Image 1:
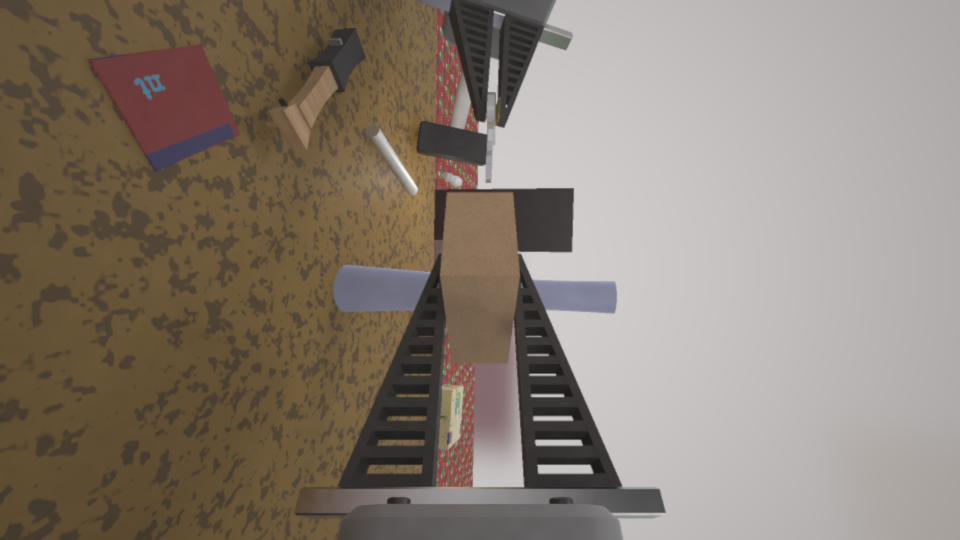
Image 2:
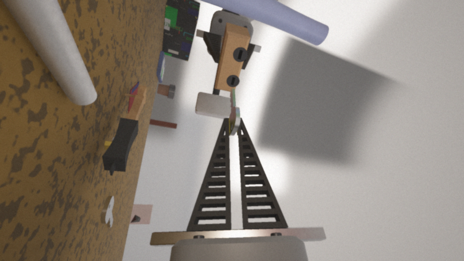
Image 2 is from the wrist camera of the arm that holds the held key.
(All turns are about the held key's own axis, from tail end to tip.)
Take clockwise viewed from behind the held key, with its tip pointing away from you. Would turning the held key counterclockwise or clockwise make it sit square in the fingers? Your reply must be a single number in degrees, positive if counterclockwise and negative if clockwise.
19.0
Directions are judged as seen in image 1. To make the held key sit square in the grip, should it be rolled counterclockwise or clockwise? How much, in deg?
clockwise, 19.0°
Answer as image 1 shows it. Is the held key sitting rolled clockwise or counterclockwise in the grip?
counterclockwise
